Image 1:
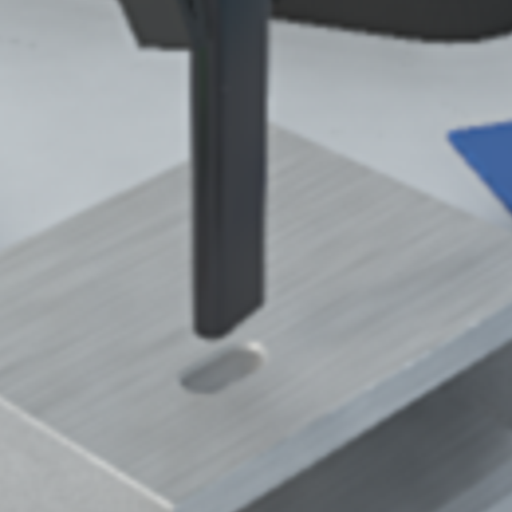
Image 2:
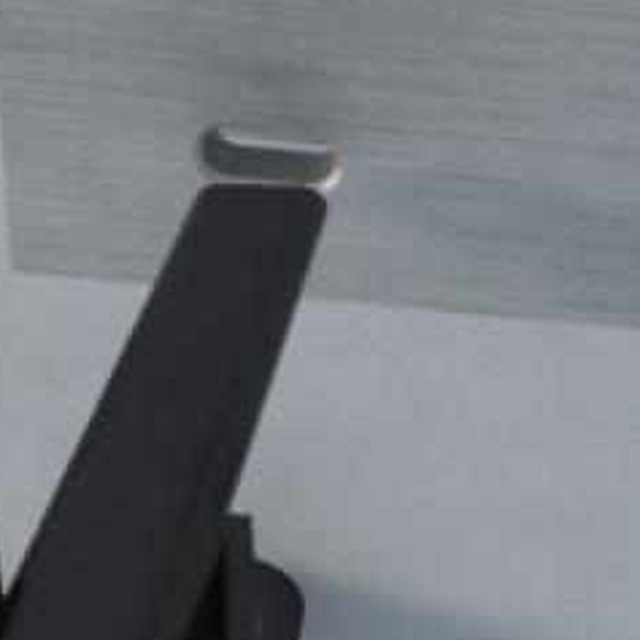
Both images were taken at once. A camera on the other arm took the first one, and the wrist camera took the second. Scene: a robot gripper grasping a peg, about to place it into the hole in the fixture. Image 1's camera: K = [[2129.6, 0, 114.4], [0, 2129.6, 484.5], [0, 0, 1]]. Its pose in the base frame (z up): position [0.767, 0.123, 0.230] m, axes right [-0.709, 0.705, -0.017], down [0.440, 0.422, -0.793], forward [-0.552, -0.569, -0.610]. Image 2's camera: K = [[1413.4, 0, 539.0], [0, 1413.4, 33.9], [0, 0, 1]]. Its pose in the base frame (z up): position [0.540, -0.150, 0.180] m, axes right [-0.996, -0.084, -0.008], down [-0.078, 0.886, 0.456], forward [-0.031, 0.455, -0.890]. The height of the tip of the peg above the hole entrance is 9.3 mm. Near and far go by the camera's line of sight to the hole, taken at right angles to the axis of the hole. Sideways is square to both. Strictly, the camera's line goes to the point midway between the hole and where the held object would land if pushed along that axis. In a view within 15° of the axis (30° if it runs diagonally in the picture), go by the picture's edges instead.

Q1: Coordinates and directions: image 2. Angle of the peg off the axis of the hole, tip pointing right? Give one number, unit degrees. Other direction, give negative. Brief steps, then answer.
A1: Tip at (261, 206)
50 mm back along its center line: (108, 585)
If it were straight, that would be at (141, 574)
The difference has a component of 27.9 px left
At about 13.16 px/mm, that's 27.9 / 13.16 = 2.1 mm
Its tail end leans asin(2.1 / 50) = 2° that way, so its tip points right
Answer: 2
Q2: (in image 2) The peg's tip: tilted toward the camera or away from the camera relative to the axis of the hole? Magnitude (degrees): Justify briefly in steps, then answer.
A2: If it were straight, the peg would be seen about 36° from end-on
It's seen about 38° from end-on
Its tail end leans 38 - 36 = 2° away from the camera, so its tip points toward the camera
Answer: toward, 2 deg
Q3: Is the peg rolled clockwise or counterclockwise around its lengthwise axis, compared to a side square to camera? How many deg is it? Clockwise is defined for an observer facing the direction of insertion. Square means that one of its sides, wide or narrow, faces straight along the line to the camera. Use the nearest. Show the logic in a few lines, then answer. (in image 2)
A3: Across its tip, its midline runs from (195, 205) to (327, 208)
Square to the camera, that would run from (197, 183) to (324, 230)
So it's rolled about 24° counterclockwise
Answer: counterclockwise, 24 deg
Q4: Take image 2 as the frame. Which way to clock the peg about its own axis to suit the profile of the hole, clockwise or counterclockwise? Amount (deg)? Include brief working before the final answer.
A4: Across its tip, its midline runs from (195, 205) to (327, 208)
Matched to the hole, that would run from (194, 198) to (327, 215)
So it's rolled about 8° counterclockwise
Answer: clockwise, 8 deg
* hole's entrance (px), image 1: (223, 367)
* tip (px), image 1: (228, 314)
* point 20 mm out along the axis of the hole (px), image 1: (225, 256)
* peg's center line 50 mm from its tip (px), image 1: (229, 20)
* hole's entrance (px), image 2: (268, 159)
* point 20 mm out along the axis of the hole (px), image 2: (232, 265)
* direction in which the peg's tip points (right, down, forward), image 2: [0.06, -0.48, 0.88]
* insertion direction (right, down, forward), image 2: [0.01, -0.46, 0.89]
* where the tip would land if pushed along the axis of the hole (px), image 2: (276, 160)
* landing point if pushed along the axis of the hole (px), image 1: (227, 365)
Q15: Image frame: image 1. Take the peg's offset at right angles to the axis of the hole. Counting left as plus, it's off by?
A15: -0.7 mm
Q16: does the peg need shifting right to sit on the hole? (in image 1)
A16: no
